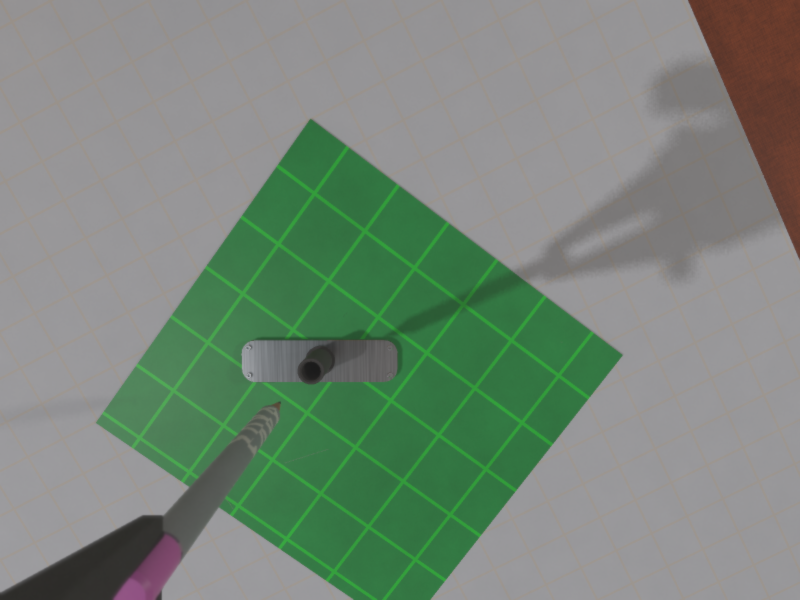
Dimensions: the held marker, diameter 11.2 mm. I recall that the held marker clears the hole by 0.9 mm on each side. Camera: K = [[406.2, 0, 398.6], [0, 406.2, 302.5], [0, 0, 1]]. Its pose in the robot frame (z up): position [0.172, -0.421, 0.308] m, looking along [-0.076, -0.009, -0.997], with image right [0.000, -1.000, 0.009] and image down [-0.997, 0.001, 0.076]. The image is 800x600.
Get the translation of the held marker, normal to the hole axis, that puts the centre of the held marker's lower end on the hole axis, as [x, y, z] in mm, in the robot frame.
[8.8, -10.3, 0.0]
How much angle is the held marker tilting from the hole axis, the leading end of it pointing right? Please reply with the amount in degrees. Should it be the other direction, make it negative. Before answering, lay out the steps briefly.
Leading end at (279, 402)
50 mm back along its center line: (255, 433)
If it were straight, that would be at (248, 437)
The difference has a component of 6.5 px right
At about 2.2 px/mm, that's 6.5 / 2.2 = 3.0 mm
Its back end leans asin(3.0 / 50) = 3° that way, so its leading end points left
So: -3
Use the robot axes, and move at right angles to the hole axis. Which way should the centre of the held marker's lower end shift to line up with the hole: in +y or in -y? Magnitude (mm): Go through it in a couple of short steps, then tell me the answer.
Move right ≈ 10.3 mm, along [0.00, -1.00, 0.00]
Move down in the image ≈ -8.8 mm, along [-1.00, 0.00, 0.00]
y: 10.3 × -1.0 + -8.8 × 0.0 = -10.3 mm
So: -y, 10.3 mm
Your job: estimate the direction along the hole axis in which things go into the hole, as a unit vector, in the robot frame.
[0.00, 0.00, -1.00]
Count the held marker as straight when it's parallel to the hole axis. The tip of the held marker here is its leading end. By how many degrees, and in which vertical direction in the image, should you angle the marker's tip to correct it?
2° up
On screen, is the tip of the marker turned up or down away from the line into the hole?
down
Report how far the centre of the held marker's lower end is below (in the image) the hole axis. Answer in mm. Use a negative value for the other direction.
8.8
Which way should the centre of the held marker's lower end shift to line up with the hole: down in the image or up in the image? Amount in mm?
up, 8.8 mm
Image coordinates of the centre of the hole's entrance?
(310, 371)
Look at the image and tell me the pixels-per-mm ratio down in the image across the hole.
1.5
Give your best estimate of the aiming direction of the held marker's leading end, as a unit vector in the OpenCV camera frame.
[-0.07, -0.04, 1.00]
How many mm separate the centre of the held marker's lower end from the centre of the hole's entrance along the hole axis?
37.1 mm
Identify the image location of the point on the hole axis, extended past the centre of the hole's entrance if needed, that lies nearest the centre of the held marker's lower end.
(297, 387)
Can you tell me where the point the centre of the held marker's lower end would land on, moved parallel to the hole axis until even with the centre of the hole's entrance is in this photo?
(295, 384)
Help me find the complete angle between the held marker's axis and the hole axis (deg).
4°
